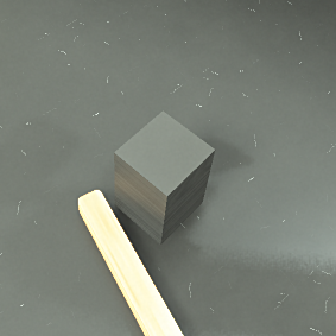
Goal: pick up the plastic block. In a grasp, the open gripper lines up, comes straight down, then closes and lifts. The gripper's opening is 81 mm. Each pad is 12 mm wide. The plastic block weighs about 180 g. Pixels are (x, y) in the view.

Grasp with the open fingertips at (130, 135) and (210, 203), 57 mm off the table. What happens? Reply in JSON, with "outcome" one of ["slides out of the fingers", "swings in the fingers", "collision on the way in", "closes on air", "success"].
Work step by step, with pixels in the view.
Way in: clear.
The fingers overlap it by 21 mm from their tips.
Width at the pads: 49 mm
Once gripped, the pads press on it head-on.
Weight: about 180 g
Center of mass: (161, 179), 2 mm horizontally from the middle of where it's gripped
The pads can hold that.
Answer: {"outcome": "success"}
